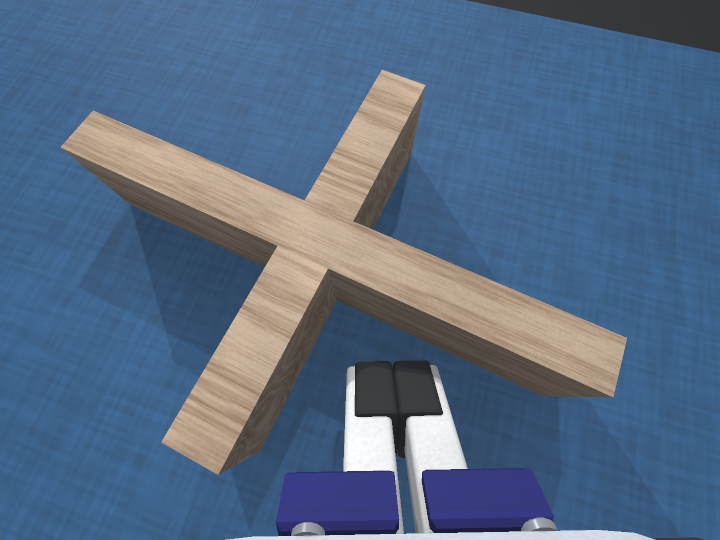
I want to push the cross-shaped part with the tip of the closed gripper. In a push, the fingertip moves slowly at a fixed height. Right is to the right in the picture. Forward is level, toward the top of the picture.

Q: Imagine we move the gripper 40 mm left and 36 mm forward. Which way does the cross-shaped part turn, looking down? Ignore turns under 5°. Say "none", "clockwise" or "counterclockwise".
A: clockwise

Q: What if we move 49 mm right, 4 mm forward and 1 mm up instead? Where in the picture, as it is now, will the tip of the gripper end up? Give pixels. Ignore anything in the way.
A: (560, 367)

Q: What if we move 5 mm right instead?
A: (409, 382)
